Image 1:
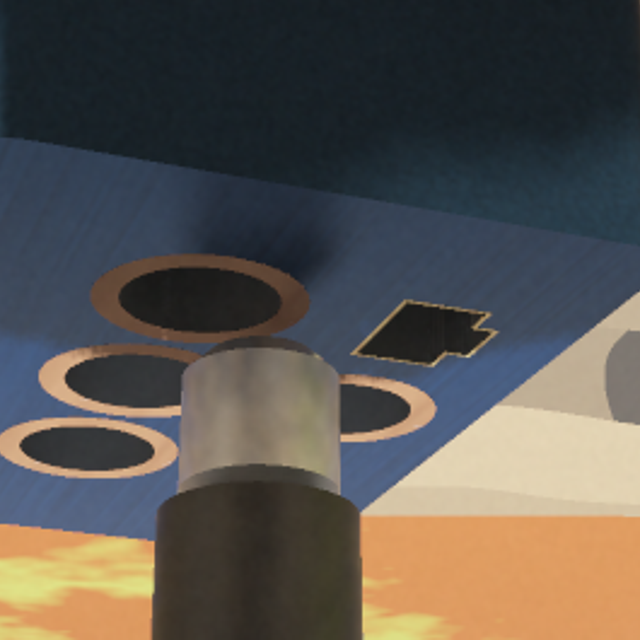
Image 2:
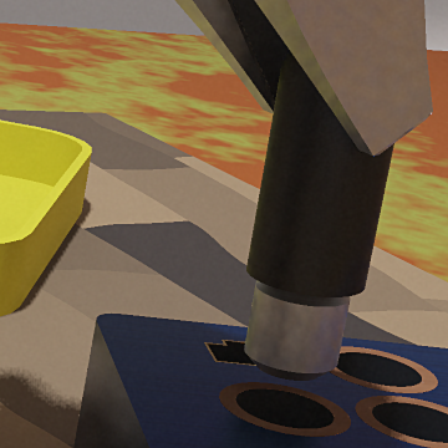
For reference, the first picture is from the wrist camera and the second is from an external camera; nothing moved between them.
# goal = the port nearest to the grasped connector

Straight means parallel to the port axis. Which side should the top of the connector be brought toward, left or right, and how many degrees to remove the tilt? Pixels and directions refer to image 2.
Right, 2°
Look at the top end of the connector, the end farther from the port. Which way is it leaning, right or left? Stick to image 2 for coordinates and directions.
Left
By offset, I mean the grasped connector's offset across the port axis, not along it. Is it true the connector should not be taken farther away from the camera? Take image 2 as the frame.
Yes
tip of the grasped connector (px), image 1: x=261, y=358
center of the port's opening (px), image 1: x=200, y=300
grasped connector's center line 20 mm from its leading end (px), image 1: x=257, y=590
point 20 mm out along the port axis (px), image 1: x=189, y=531
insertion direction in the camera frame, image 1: [0.01, -0.86, 0.52]
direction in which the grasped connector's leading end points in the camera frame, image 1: [0.00, -0.84, 0.55]
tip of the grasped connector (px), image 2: x=288, y=368
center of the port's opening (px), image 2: x=284, y=408
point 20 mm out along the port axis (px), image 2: x=314, y=276
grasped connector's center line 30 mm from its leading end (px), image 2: x=325, y=168
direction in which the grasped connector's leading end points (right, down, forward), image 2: [-0.09, 0.93, 0.36]
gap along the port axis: 4 mm
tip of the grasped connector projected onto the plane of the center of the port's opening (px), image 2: x=282, y=393
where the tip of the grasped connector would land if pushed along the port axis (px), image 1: x=262, y=316
